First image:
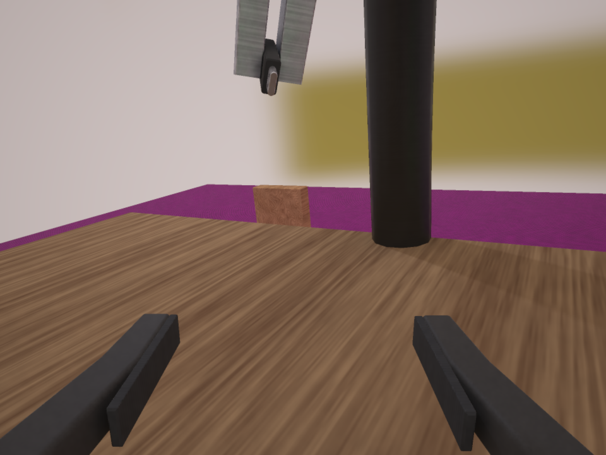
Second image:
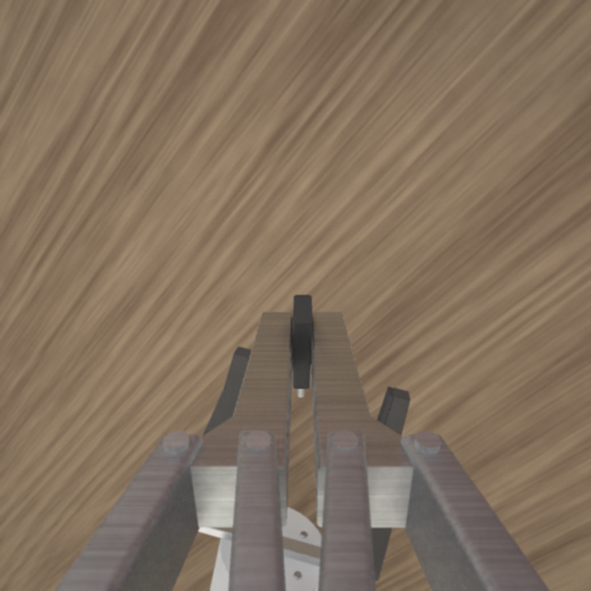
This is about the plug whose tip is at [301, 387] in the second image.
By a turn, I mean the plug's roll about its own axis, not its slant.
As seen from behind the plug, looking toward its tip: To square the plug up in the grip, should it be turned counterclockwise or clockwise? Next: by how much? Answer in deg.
0 deg

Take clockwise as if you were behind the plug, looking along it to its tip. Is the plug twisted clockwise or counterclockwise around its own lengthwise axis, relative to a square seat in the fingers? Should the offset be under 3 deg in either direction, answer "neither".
neither

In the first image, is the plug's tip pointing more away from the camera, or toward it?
toward
